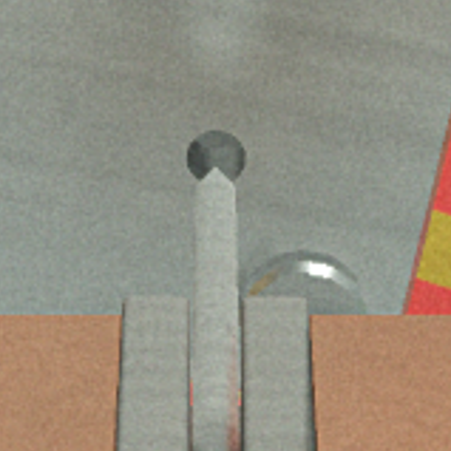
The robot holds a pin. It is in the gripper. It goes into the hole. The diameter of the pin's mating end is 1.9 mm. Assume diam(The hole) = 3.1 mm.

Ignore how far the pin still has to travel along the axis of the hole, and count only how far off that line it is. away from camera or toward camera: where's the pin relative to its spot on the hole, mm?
toward camera, 2 mm
